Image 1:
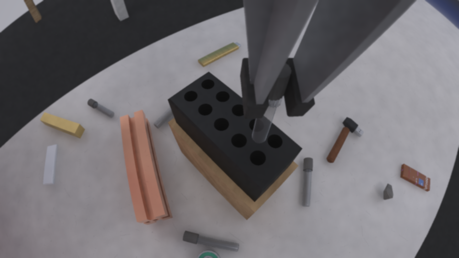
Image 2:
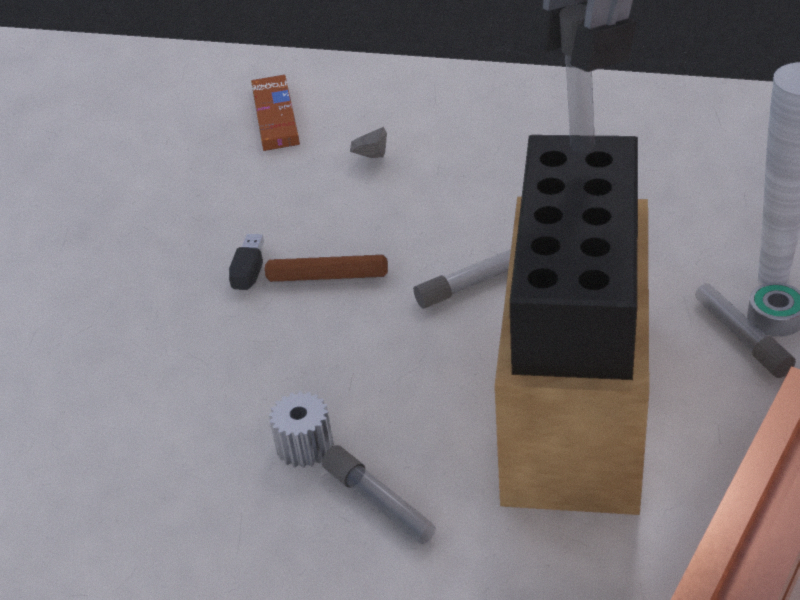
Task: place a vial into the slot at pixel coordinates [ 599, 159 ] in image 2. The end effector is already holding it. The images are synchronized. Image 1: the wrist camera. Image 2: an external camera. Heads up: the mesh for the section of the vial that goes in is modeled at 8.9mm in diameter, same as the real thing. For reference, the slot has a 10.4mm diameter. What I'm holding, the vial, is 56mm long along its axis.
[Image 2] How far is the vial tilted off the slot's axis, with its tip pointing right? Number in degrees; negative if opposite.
+3
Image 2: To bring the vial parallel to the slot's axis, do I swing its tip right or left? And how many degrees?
left, 3°
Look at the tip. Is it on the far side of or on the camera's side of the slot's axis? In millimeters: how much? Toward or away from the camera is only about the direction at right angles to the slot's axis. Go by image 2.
camera's side, 7 mm
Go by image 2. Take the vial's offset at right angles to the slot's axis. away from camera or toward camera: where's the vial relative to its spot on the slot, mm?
toward camera, 7 mm
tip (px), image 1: (258, 137)
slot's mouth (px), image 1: (257, 157)
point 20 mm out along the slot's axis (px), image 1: (262, 144)
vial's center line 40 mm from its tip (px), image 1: (271, 93)
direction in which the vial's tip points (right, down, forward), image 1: [-0.03, 0.54, 0.84]
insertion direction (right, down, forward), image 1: [-0.01, 0.49, 0.87]
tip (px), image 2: (582, 146)
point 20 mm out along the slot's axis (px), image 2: (600, 114)
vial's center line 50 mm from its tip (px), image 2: (577, 26)
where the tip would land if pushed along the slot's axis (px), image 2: (582, 169)
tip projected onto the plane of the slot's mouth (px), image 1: (256, 144)
